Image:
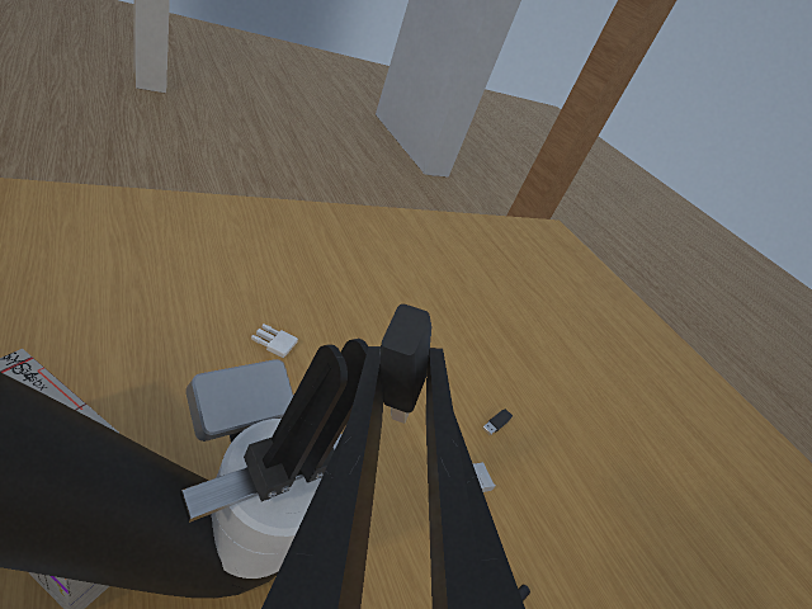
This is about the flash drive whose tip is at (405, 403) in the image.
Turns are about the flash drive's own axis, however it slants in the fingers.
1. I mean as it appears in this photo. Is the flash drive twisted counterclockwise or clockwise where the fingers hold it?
Clockwise
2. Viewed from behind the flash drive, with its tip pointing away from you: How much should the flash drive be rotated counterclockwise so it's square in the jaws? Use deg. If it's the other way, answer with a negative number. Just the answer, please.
19
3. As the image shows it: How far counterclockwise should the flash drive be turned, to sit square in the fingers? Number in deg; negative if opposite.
19
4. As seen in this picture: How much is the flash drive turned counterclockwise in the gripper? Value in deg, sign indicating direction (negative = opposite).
-19
